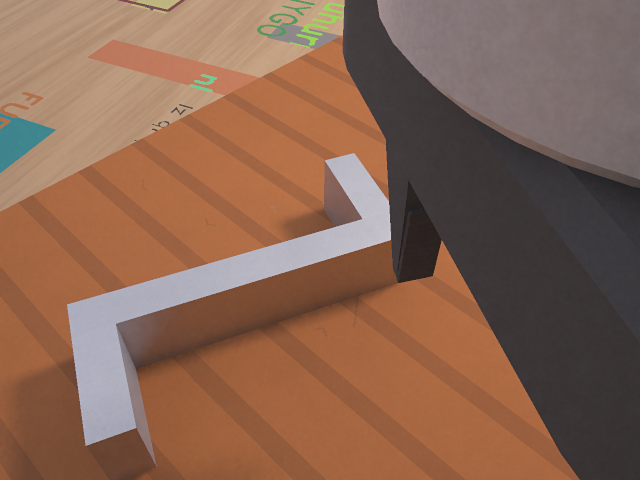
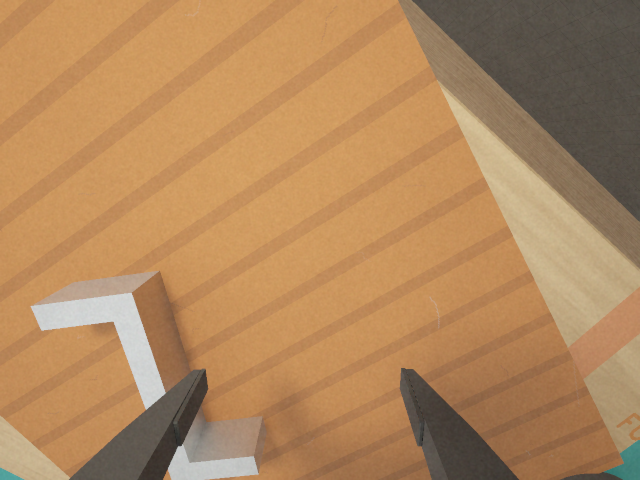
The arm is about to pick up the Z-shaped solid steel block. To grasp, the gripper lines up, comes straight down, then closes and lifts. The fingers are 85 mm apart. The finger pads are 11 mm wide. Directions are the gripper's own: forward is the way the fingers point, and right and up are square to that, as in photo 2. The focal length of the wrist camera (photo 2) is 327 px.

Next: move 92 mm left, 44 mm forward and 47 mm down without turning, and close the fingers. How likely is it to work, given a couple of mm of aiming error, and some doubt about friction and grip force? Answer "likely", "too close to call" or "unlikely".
likely

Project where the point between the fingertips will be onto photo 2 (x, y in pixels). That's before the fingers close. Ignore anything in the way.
(160, 392)

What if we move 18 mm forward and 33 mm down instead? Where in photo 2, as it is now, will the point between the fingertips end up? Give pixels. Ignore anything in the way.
(307, 407)
